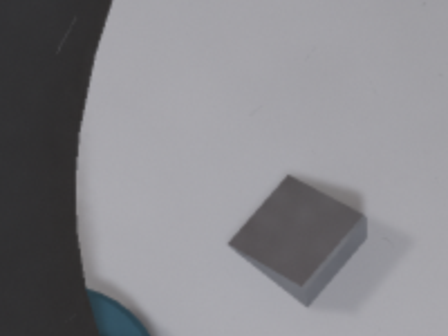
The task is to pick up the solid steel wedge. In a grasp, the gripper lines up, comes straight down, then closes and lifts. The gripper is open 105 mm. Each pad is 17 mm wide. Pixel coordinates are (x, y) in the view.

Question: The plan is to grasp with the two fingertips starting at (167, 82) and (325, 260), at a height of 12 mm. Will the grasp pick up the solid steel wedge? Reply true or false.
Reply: false
